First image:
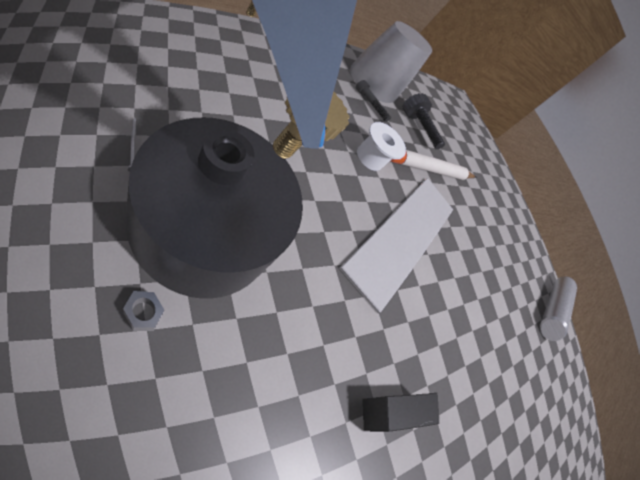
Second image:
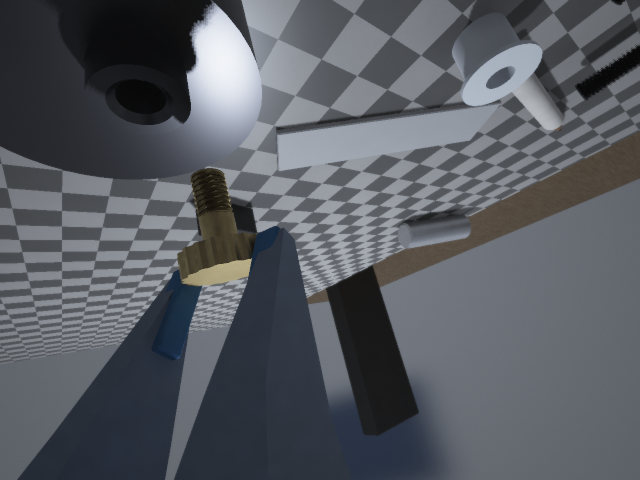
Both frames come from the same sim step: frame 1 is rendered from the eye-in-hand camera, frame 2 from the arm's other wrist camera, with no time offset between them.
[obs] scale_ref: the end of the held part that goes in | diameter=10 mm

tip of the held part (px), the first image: (282, 149)
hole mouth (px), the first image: (229, 149)
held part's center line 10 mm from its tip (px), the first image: (294, 135)
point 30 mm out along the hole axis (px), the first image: (254, 101)
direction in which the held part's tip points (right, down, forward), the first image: [-0.55, 0.38, 0.74]
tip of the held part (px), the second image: (207, 176)
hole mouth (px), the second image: (141, 104)
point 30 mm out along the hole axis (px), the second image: (151, 208)
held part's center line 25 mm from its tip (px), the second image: (224, 255)
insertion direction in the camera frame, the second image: [-0.24, -0.92, 0.32]
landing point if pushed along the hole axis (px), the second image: (201, 139)
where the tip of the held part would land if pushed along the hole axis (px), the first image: (270, 167)
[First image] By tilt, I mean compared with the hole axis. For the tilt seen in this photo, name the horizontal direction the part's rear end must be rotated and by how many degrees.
Left, 5°
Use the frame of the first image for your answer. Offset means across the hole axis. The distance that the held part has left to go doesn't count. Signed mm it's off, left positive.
-19.5 mm
